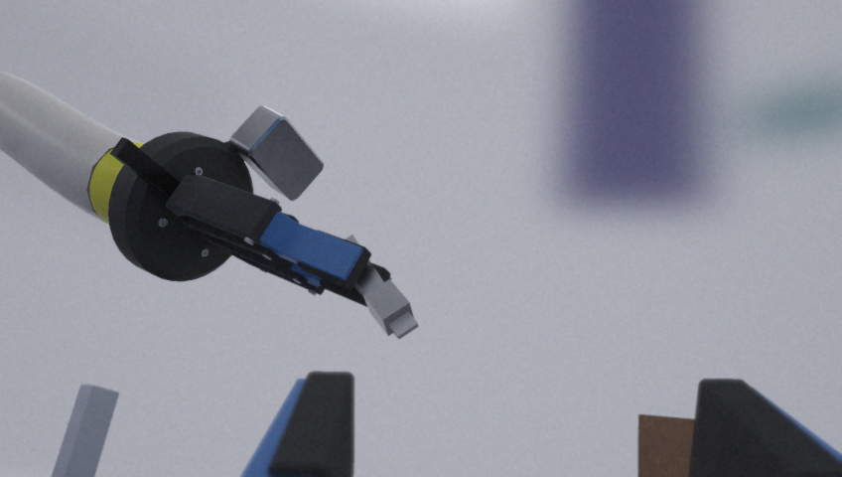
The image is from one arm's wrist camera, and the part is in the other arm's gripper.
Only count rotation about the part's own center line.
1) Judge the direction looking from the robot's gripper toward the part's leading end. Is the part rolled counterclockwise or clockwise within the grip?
counterclockwise
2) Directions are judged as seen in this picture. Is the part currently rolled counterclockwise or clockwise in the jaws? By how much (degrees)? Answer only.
16° clockwise
